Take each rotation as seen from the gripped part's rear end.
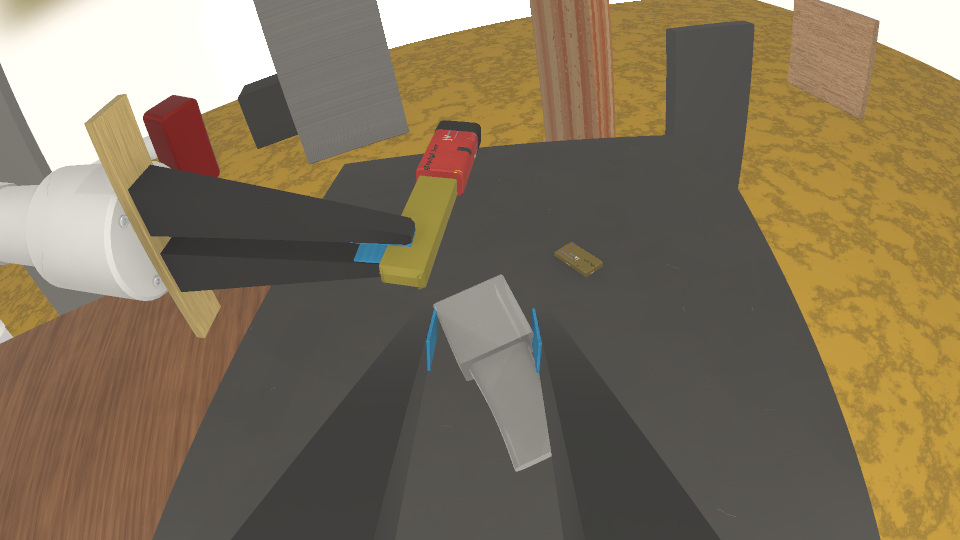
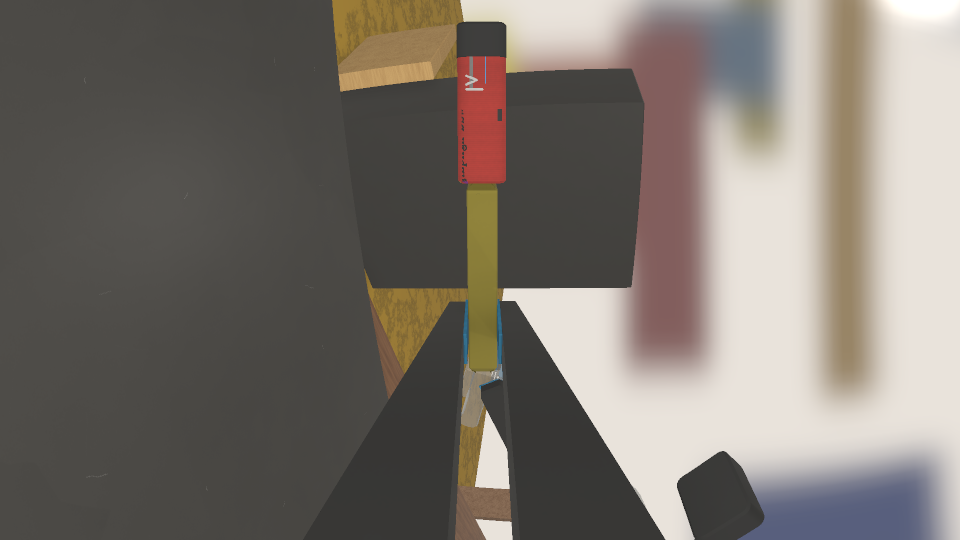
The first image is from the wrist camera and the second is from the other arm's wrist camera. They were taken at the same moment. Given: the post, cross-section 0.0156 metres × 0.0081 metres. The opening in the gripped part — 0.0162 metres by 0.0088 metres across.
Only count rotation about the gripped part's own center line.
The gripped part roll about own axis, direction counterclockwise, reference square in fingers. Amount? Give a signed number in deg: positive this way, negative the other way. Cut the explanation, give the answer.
8.6
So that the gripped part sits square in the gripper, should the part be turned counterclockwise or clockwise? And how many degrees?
clockwise, 8.6°
